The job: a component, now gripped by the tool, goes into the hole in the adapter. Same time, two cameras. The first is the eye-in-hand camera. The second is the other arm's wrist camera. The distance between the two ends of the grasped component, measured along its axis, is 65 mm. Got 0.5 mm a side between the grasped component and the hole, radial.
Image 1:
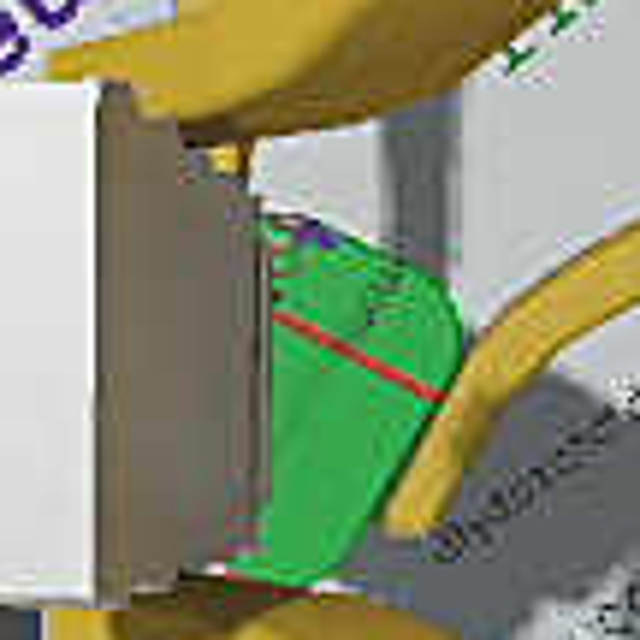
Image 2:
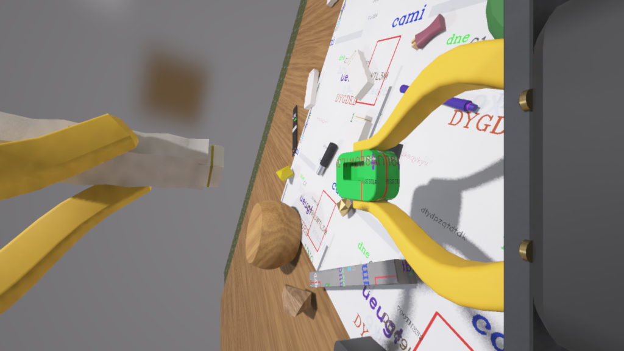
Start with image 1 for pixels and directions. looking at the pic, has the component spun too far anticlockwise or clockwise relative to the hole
anticlockwise

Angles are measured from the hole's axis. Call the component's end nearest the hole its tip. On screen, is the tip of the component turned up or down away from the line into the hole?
down

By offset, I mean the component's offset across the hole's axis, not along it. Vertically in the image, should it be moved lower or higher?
Lower

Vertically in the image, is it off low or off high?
High

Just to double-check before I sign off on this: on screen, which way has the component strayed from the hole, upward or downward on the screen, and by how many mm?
Upward, 2 mm

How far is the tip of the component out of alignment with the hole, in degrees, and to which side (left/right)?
3.7 degrees, right

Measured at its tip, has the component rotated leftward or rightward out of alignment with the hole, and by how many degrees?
Rightward, 3.7°
